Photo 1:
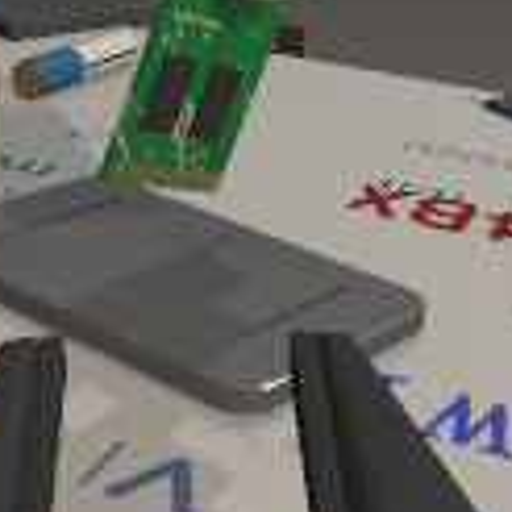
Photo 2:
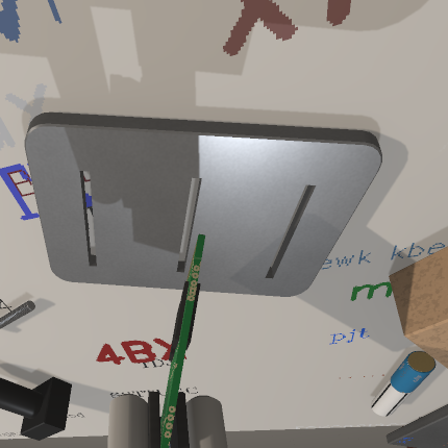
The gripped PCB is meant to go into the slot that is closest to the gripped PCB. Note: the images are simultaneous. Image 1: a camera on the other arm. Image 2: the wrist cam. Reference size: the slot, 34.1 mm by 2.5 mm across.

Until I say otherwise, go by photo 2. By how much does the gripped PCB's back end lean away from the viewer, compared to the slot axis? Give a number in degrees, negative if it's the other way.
17
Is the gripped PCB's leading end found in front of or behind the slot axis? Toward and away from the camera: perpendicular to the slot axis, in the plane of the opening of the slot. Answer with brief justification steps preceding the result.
Photo 2: leading end at (193, 266), slot at (187, 231)
Photo 1: leading end at (159, 186), slot at (167, 262)
Let g be the gap along the axis, d the offset away from photo 2's camera, and s the offset to the right in photo 2
s ≈ 1.7 mm
In photo 2 it looks 8.7 mm out along the axis: 0.69 g + 0.73 d - 0.01 s = 8.7
In photo 1 it looks 13.5 mm out along the axis: 0.92 g + 0.33 d + 0.21 s = 13.5
Solving: g = 15.1 mm, d = -2.4 mm
Final answer: in front
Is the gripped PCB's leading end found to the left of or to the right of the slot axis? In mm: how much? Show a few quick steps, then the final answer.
Leading end at (193, 266), slot at (187, 231)
Gap along the axis ≈ 15.1 mm
Pushed straight in, it lands at (193, 224)
Its miss has a component of 6.0 px to the right
Scale that way ≈ 3.61 px/mm
Offset = 6.0 / 3.61 = 1.7 mm
Final answer: right, 1.7 mm
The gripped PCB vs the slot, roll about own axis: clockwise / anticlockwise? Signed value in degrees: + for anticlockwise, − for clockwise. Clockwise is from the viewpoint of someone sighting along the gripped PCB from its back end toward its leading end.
0
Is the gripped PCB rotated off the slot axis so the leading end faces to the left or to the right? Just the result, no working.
right
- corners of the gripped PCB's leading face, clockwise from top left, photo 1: (96, 177), (209, 190), (215, 194), (103, 181)
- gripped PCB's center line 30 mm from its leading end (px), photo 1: (218, 28)
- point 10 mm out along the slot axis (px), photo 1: (171, 211)
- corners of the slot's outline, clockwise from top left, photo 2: (192, 177), (202, 178), (184, 272), (176, 271)
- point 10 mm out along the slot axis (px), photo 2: (187, 257)
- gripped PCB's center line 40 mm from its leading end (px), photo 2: (166, 416)
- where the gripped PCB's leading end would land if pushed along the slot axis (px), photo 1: (153, 263)
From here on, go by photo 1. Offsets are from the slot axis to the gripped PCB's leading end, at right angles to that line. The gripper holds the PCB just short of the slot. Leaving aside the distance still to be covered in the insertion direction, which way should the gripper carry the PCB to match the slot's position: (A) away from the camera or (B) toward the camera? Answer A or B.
A
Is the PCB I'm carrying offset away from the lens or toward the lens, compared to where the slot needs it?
It's offset toward the lens.
